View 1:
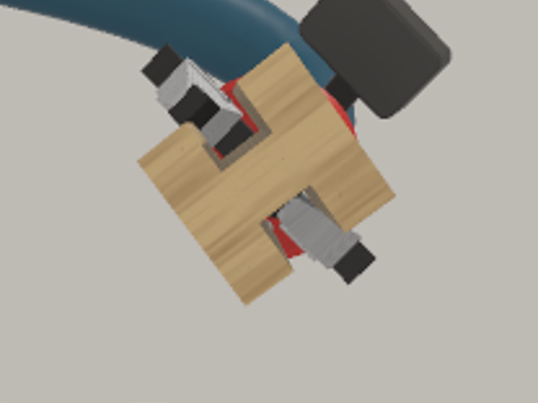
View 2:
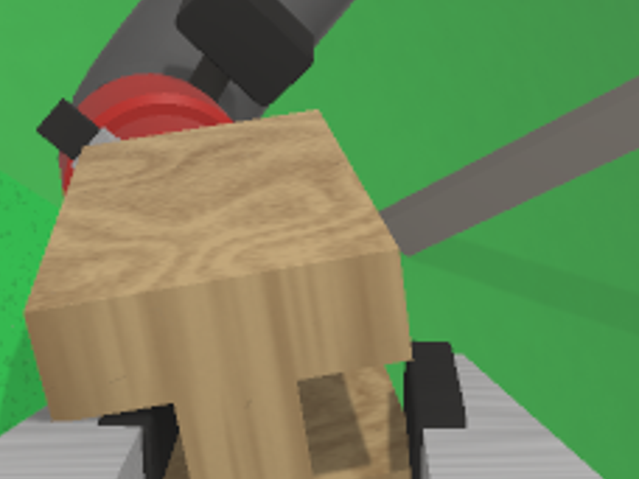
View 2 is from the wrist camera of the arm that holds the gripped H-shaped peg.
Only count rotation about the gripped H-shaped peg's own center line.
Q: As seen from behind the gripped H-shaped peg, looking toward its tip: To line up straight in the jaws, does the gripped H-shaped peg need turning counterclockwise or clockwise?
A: clockwise
